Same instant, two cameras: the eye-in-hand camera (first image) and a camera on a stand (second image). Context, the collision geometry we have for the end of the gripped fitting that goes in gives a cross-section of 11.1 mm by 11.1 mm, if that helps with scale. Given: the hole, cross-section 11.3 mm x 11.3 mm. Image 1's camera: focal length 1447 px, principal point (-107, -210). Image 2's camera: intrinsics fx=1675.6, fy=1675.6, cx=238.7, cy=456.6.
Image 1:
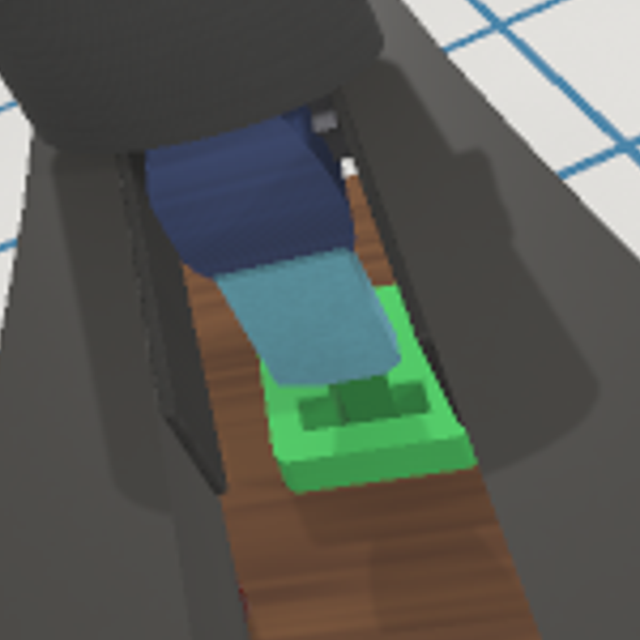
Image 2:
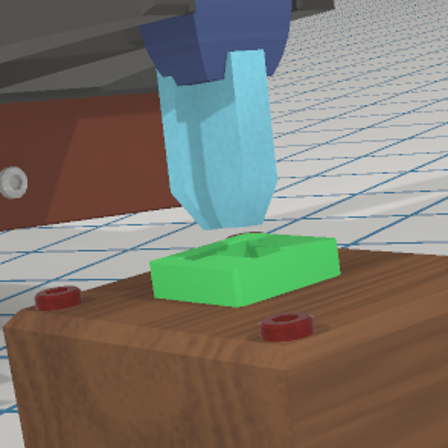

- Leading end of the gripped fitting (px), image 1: (346, 350)
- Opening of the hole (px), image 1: (354, 367)
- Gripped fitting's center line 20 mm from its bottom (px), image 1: (274, 218)
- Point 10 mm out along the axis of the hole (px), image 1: (330, 295)
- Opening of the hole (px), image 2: (242, 250)
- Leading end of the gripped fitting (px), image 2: (238, 226)
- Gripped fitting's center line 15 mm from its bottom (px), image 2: (224, 102)
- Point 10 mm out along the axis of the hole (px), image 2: (230, 169)
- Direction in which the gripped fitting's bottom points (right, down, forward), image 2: [0.11, 0.98, 0.18]
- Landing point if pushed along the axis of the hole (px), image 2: (241, 250)
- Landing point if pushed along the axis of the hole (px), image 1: (353, 371)

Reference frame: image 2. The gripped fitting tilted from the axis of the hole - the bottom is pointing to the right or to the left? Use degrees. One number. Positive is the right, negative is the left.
-2

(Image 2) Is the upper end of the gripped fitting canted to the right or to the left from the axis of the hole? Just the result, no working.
Right

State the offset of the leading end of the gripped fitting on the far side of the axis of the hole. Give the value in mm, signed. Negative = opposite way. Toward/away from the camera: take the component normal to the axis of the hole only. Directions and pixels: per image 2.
0

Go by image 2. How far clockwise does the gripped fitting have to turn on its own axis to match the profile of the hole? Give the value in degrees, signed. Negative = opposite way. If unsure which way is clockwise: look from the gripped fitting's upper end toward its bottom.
-3

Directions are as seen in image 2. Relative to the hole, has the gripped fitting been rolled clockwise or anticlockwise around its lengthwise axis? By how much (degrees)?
Clockwise, 3°

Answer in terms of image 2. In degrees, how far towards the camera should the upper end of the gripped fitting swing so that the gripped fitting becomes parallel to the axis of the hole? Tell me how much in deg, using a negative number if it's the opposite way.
7

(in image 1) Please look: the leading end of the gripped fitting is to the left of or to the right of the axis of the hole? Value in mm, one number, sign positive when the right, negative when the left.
0

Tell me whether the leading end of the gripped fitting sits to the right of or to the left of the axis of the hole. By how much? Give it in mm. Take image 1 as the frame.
0 mm

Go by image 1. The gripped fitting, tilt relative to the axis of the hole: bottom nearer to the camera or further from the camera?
Further

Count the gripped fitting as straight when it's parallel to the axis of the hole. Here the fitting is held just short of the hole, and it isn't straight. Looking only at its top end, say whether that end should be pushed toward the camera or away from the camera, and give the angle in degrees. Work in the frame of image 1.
Away from the camera, 4°
